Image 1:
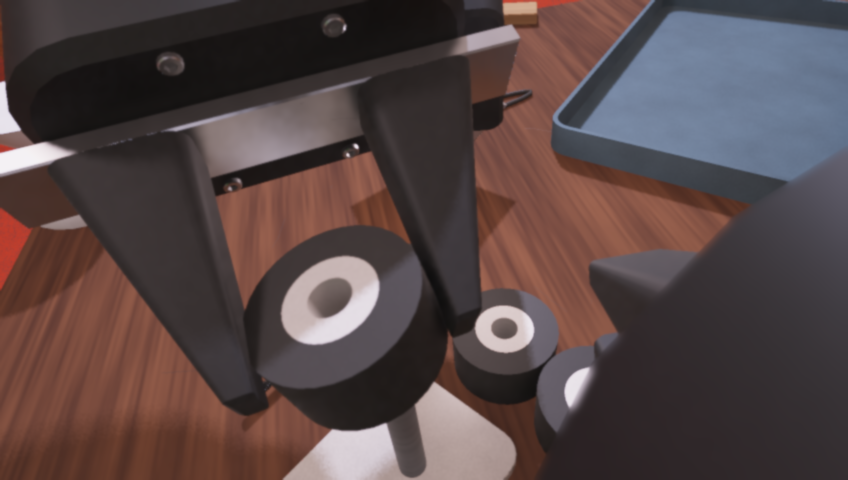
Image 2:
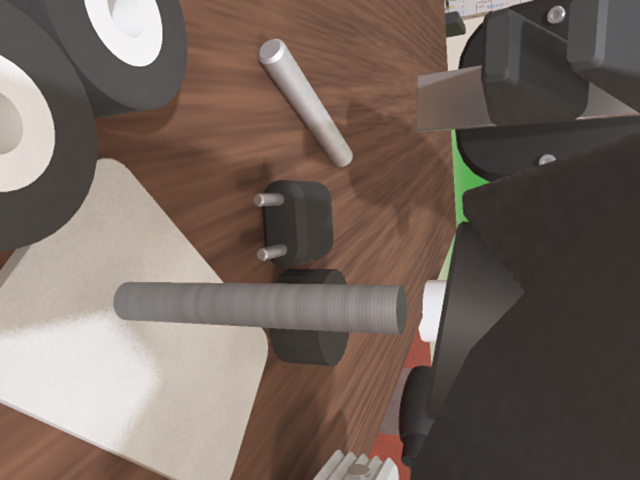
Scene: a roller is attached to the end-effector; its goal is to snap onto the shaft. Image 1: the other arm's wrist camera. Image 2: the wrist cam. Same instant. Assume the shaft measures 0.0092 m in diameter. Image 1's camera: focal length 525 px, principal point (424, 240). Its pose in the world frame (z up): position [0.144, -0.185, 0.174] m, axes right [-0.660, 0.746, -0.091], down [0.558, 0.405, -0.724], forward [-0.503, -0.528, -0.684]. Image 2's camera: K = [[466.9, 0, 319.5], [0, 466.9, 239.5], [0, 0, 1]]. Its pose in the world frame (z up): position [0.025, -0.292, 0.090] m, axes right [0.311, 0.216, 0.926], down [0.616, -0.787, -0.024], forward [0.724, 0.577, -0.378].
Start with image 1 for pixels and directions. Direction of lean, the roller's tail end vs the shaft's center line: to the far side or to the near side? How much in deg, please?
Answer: Near side, 1 degree
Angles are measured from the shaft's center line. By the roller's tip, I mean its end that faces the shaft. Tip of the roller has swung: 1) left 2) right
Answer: 2
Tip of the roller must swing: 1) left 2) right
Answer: 1
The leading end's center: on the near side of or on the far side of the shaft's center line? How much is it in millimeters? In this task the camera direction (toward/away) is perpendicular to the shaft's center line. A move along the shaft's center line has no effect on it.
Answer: Near side, 4.9 mm
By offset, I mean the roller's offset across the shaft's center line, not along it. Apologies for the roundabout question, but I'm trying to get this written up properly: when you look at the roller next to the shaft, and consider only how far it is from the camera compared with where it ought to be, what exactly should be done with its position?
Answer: Move it farther from the camera
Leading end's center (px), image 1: (367, 349)
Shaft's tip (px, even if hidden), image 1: (383, 343)
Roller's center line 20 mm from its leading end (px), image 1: (330, 298)
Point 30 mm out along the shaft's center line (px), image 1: (361, 255)
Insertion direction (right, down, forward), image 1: [0.09, 0.72, 0.68]
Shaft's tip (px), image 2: (401, 309)
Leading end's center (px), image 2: (441, 316)
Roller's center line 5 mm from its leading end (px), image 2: (468, 322)
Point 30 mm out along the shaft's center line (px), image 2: (584, 315)
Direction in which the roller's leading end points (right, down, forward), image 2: [-0.94, -0.17, 0.29]
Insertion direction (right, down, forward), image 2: [-0.93, 0.02, 0.38]
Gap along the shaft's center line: 6.5 mm
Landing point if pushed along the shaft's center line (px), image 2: (408, 315)
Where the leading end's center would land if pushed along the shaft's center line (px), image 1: (371, 365)
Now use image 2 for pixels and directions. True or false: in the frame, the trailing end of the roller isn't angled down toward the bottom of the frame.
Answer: False
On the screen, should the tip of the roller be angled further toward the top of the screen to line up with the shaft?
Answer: No
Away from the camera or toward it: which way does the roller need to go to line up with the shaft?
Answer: toward
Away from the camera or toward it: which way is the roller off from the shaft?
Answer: away
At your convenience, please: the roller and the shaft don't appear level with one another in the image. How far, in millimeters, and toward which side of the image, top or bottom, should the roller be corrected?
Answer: Toward the top, 1.0 mm
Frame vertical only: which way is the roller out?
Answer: Toward the bottom
